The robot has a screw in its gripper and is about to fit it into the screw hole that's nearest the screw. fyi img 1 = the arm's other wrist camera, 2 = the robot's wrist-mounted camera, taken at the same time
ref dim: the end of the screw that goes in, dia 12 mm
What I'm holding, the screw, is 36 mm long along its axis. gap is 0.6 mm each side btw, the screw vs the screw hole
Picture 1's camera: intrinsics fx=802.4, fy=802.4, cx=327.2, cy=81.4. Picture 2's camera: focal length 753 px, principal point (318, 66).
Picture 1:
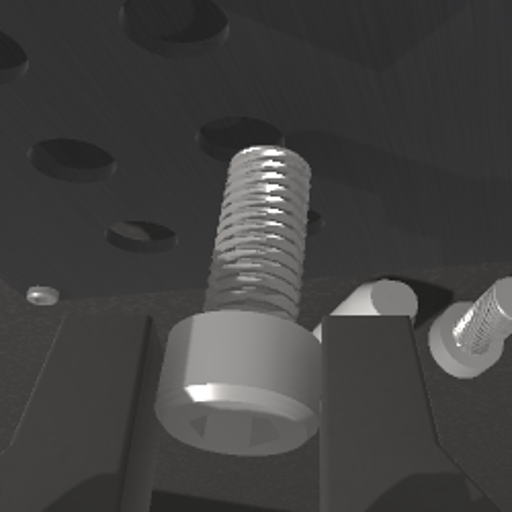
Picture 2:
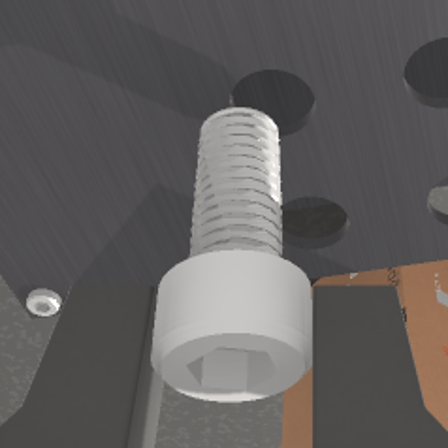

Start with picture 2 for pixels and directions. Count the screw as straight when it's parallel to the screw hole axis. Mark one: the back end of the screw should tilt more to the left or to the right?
left
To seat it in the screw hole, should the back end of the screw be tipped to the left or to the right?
left
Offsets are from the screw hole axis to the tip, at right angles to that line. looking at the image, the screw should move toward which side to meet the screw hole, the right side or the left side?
the right side
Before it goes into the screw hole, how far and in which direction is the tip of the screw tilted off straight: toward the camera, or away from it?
6° toward the camera
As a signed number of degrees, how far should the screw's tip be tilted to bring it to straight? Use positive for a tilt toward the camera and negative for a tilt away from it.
-6°
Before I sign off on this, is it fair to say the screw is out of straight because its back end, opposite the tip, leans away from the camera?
Yes
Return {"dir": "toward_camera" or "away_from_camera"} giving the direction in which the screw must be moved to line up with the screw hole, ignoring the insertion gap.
{"dir": "toward_camera"}
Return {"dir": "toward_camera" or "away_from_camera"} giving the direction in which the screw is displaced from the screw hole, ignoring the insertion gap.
{"dir": "away_from_camera"}
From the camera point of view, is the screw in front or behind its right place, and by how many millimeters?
Behind, 1.8 mm
